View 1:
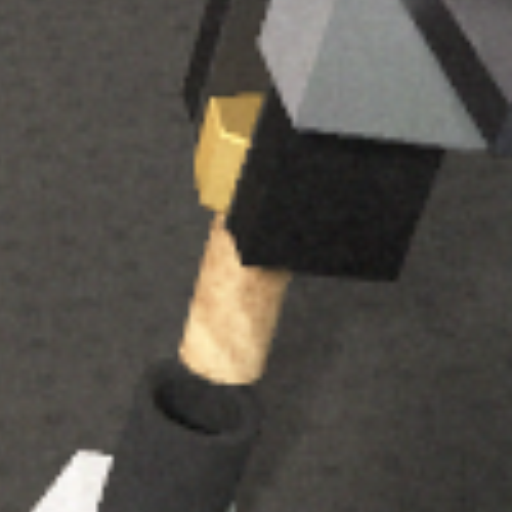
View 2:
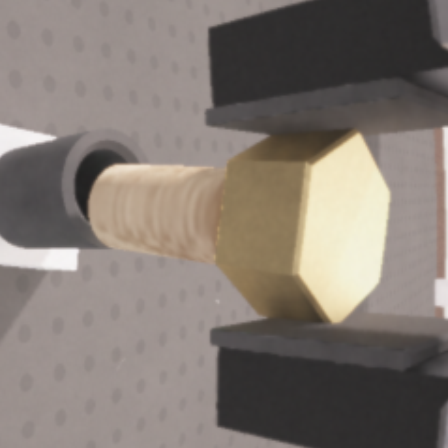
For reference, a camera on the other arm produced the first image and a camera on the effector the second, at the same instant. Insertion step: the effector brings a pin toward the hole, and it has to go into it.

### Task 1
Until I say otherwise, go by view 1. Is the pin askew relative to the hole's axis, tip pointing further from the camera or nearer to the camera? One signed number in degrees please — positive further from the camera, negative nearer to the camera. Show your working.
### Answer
If it were straight, the pin would be seen about 54° from end-on
It's seen about 60° from end-on
Its tail end leans 60 - 54 = 6° further from the camera, so its tip points nearer to the camera
Answer: -6
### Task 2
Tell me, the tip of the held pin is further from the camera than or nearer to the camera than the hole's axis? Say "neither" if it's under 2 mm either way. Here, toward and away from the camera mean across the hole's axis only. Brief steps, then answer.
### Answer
View 1: tip at (222, 359), hole at (200, 399)
View 2: tip at (121, 206), hole at (111, 188)
Let g be the gap along the axis, d the offset away from view 1's camera, and s the offset to the right in view 1
s ≈ 1.0 mm
In view 1 it looks 6.2 mm out along the axis: 0.8 g + 0.6 d = 6.2
In view 2 it looks 2.8 mm across the axis (down is positive): 0.87 d - 0.49 s = 2.8
Solving: g = 4.9 mm, d = 3.8 mm
Answer: further
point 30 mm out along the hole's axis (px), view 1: (261, 225)
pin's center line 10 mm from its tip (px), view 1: (238, 298)
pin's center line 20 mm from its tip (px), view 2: (229, 217)
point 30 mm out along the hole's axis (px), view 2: (271, 171)
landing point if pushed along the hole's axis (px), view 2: (99, 208)
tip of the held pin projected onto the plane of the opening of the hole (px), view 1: (212, 386)
